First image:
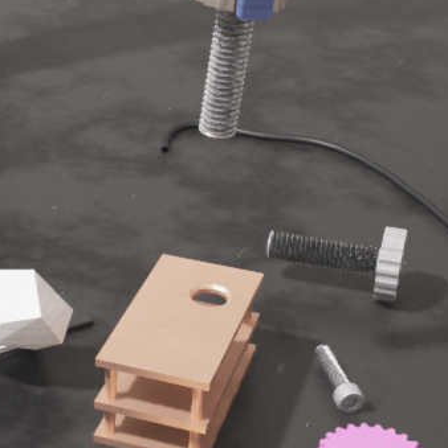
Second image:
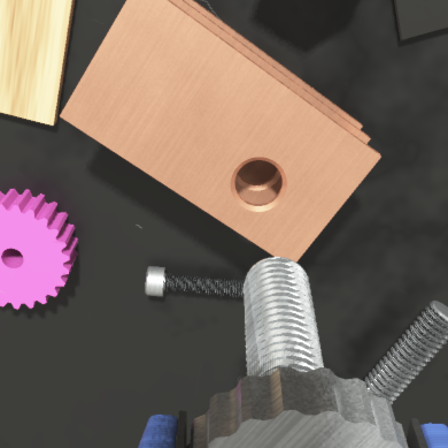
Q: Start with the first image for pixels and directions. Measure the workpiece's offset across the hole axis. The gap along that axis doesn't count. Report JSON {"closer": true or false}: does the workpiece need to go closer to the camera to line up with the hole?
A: {"closer": true}

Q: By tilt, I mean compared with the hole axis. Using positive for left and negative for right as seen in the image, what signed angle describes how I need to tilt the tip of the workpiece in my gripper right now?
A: -4°

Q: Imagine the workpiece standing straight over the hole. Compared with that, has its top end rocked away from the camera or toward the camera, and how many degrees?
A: Away from the camera, 2 degrees.

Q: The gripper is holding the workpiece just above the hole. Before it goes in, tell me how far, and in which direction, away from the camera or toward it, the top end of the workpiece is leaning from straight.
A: 2 degrees, away from the camera

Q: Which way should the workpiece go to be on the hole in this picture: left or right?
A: right

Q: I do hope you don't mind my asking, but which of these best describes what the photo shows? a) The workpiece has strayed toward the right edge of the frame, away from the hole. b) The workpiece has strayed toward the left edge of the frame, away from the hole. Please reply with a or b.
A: b

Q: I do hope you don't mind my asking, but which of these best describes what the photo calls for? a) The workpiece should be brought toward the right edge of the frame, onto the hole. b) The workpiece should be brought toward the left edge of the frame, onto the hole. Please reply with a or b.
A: a
